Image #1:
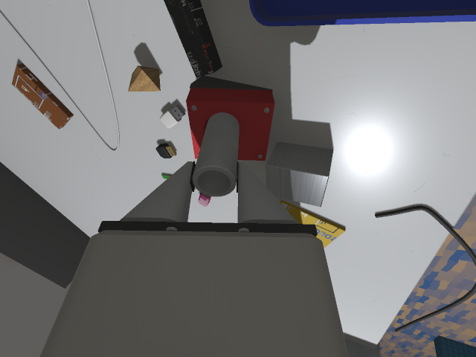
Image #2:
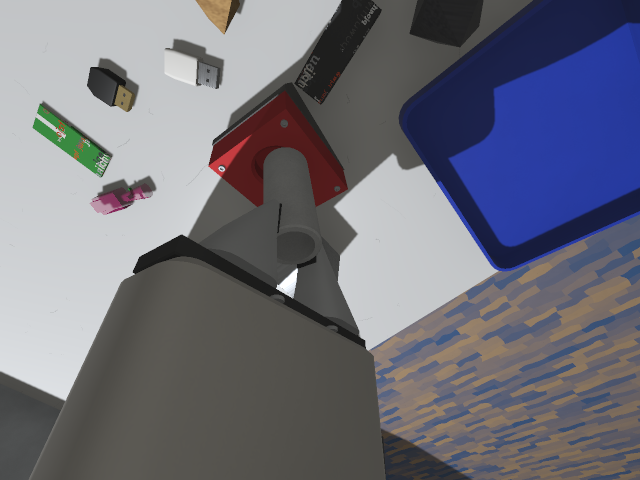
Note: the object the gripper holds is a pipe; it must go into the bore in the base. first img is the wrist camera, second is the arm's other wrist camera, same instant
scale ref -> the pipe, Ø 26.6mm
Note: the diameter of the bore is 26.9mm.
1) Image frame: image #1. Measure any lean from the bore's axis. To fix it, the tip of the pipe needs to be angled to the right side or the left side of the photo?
It needs to be angled to the left side.
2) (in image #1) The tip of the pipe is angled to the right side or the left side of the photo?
It is angled to the right side.
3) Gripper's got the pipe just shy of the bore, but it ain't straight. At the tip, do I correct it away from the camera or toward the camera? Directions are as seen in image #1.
Toward
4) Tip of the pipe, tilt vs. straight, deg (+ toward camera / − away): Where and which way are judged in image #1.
-3°
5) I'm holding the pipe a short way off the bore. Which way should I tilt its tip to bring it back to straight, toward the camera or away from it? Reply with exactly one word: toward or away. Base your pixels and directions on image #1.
toward
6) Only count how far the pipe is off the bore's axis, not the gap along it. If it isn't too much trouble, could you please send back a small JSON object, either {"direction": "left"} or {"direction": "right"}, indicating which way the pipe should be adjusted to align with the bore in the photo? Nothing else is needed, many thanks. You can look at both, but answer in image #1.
{"direction": "left"}
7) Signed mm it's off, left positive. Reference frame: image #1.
-1.5 mm
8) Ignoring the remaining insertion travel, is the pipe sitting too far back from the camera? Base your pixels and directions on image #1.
No.
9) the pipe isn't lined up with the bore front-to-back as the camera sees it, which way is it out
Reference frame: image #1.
forward, toward the camera
